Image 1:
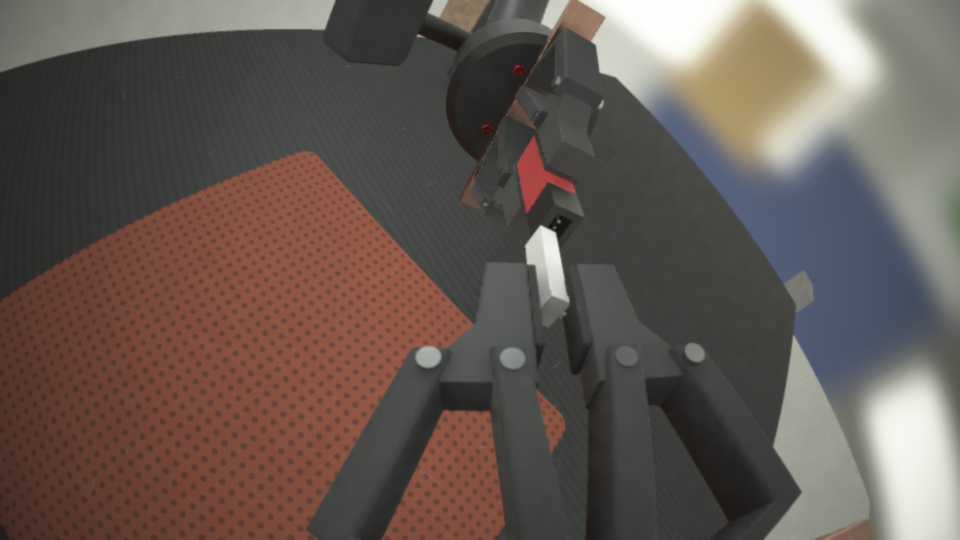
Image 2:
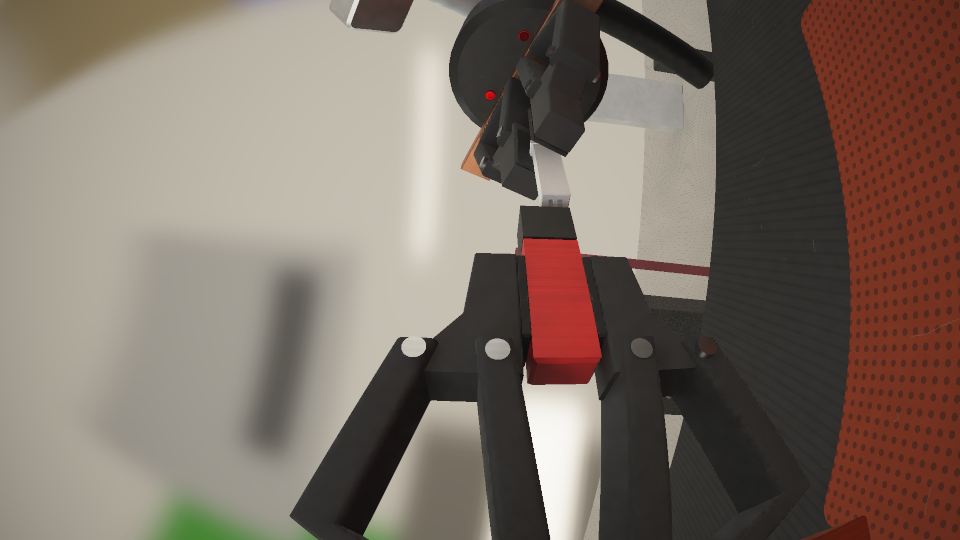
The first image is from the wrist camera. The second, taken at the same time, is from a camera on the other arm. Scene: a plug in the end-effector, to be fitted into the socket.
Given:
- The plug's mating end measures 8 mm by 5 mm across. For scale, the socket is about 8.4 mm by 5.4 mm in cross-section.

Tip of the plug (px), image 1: x=540, y=238
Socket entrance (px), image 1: x=557, y=227
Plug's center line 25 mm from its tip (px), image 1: x=549, y=302
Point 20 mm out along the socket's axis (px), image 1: x=569, y=275
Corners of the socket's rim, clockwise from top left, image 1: x=557, y=213, x=573, y=220, x=557, y=241, x=542, y=234
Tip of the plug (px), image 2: x=555, y=201
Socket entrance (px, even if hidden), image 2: x=542, y=221
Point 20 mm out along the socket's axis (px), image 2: x=536, y=180
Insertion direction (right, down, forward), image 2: [-0.01, 0.73, -0.69]
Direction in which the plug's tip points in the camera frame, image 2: [-0.01, 0.76, -0.65]
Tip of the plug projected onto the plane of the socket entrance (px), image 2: x=557, y=209
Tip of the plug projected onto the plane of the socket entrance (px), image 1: x=538, y=230

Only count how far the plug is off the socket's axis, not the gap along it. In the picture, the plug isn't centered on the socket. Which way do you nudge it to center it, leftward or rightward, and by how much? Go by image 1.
Rightward, 6 mm

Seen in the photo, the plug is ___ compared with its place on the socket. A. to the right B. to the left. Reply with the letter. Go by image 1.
B

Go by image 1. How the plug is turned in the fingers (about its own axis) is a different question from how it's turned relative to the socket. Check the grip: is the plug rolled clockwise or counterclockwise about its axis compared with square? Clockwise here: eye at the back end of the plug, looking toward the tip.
Clockwise

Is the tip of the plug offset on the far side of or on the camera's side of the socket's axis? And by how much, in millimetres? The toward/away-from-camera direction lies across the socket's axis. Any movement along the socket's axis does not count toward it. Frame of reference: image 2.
Camera's side, 3 mm
